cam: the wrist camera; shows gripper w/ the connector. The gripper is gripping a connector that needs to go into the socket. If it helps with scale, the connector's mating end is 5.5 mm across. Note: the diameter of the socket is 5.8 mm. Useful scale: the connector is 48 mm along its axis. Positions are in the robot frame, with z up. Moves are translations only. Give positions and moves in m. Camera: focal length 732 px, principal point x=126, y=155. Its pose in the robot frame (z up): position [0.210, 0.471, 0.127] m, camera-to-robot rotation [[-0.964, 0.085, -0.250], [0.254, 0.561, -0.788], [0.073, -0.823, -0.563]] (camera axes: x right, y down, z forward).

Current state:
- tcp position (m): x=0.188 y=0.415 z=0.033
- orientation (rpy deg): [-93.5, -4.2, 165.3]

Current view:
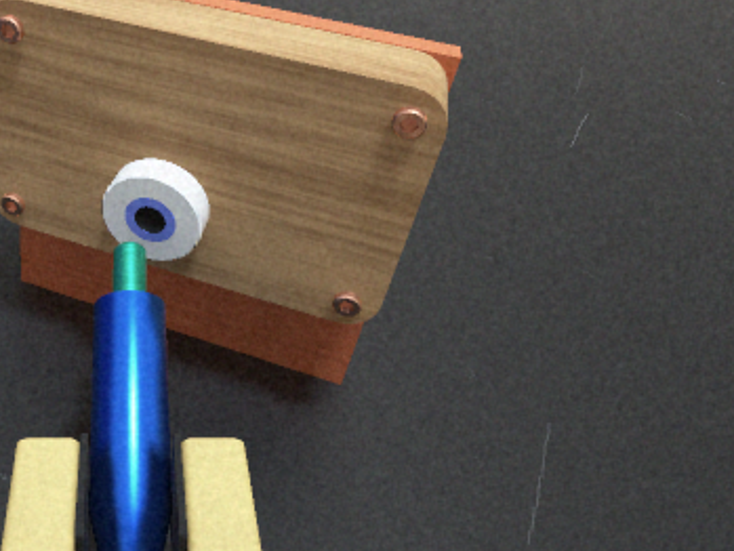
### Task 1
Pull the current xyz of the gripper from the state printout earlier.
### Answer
x=0.188 y=0.415 z=0.033

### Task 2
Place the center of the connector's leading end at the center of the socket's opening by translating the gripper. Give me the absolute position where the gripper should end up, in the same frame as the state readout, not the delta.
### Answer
x=0.183 y=0.410 z=0.034

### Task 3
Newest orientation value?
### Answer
[-93.5, -4.2, 165.3]
